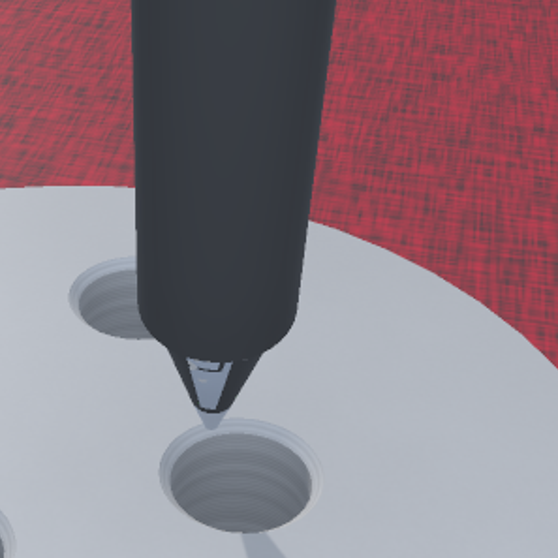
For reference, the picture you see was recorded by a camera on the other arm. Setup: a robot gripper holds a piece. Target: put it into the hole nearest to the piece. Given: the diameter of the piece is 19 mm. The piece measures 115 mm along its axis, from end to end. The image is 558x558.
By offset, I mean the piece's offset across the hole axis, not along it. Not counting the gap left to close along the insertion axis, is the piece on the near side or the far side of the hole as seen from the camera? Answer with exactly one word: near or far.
far
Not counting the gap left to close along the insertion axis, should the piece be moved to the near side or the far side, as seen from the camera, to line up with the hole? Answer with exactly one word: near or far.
near
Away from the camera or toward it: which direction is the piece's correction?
Toward the camera.
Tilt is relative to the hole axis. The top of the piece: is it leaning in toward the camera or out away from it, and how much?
In toward the camera, 12 degrees
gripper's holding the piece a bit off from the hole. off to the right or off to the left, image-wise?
to the left
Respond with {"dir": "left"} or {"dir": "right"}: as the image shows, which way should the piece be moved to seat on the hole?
{"dir": "right"}
